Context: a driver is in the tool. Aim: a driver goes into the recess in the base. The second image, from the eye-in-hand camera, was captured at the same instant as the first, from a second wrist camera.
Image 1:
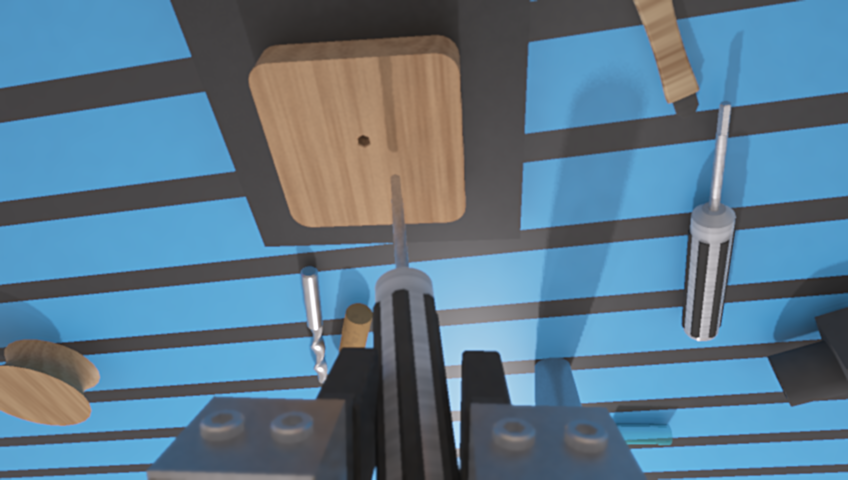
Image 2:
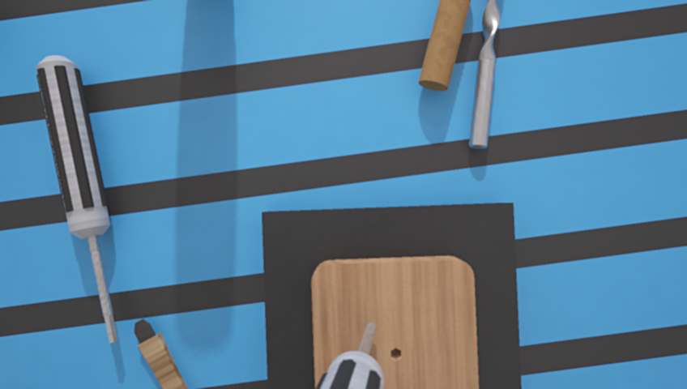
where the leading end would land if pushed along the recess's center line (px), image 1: [396, 170]
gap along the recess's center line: 3.5 mm
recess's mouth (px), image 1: [363, 141]
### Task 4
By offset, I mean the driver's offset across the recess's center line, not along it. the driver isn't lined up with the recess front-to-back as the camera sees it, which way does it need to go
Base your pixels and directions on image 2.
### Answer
back, away from the camera
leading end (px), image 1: [395, 178]
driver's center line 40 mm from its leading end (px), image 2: [356, 375]
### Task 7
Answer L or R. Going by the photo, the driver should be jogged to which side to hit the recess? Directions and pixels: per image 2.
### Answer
R
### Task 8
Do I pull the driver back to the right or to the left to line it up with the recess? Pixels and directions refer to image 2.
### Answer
right
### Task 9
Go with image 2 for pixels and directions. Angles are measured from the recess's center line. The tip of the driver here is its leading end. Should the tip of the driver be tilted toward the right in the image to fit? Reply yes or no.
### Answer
no
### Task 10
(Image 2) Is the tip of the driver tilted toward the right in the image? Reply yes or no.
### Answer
yes
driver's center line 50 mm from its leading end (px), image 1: [405, 313]
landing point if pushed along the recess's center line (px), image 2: [371, 323]
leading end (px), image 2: [371, 326]
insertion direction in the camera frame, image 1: [0.04, -0.68, 0.74]
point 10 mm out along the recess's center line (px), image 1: [358, 161]
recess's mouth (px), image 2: [396, 354]
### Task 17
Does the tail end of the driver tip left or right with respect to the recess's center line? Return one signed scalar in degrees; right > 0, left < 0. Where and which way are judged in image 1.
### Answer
7
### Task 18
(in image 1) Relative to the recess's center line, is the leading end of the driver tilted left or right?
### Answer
left
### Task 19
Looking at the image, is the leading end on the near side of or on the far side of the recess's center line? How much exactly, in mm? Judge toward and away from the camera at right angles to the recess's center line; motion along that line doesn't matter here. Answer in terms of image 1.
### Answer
far side, 7.7 mm
